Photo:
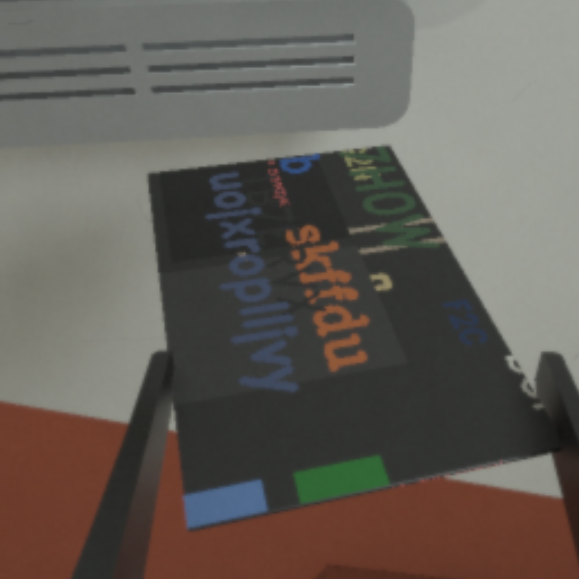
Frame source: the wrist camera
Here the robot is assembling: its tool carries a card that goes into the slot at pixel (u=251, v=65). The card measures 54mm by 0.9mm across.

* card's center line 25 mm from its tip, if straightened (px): (275, 236)
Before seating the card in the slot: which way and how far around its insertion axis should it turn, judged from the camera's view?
counterclockwise 2°
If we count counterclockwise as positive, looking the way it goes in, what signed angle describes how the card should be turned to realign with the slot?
2°
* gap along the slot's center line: 47 mm
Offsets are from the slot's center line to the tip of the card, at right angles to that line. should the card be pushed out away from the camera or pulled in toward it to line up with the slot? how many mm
pushed out away from the camera, 4 mm
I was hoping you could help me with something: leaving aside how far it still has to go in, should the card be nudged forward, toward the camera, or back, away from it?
back
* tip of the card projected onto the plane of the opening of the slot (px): (267, 52)
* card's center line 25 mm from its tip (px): (295, 226)
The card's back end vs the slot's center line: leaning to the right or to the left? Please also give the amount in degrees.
9° right
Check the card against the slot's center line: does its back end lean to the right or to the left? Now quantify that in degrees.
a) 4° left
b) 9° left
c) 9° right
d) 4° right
c
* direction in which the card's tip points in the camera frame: [-0.26, -0.60, 0.76]
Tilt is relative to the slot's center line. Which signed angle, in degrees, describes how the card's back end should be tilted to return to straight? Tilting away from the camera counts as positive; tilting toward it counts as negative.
+5°
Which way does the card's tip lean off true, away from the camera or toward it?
Away
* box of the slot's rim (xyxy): [147, 57, 352, 73]
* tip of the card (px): (272, 159)
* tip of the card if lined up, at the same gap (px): (252, 174)
